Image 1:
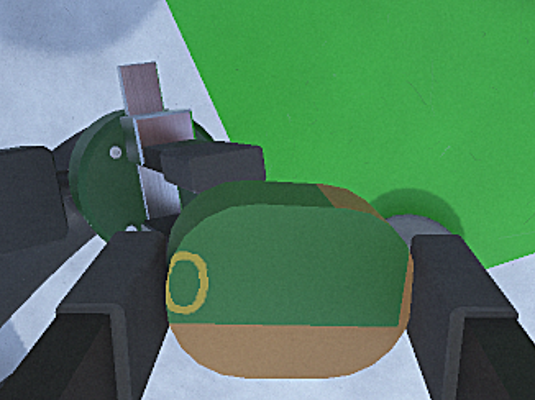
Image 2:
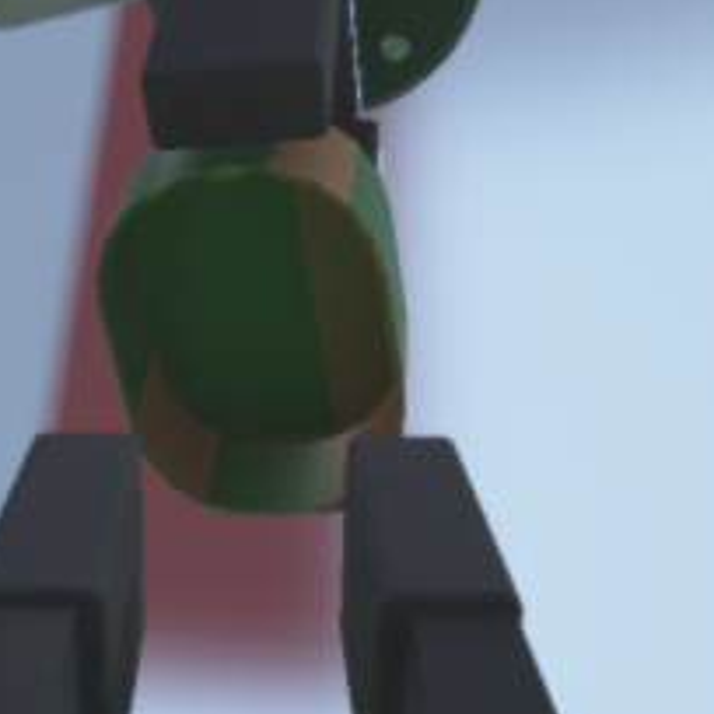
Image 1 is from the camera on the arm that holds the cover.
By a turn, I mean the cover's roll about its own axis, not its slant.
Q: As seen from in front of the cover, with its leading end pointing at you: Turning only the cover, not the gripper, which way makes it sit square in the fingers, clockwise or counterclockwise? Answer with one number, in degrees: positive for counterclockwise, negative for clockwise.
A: -4

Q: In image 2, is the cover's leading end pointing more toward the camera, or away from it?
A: toward
